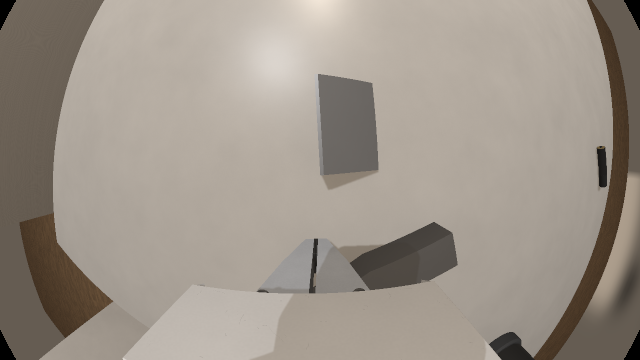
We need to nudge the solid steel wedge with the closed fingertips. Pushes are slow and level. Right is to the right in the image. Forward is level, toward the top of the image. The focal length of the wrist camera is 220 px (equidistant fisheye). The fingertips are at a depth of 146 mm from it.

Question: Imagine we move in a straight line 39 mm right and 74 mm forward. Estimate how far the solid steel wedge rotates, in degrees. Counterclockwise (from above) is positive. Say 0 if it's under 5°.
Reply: 26

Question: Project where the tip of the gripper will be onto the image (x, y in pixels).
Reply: (376, 137)

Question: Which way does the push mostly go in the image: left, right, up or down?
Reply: up

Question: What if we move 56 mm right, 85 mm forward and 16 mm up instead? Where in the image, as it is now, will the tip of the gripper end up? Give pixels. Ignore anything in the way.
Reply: (408, 119)

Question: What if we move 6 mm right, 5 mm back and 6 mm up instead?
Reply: (325, 258)

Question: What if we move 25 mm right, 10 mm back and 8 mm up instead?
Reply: (353, 264)
